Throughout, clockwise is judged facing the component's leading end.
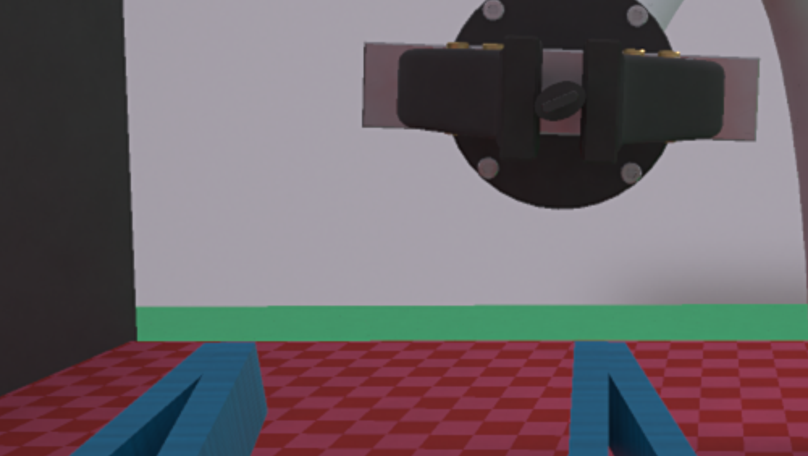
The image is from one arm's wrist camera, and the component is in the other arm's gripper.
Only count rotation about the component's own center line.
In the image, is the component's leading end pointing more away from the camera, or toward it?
toward

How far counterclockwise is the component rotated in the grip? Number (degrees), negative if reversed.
25
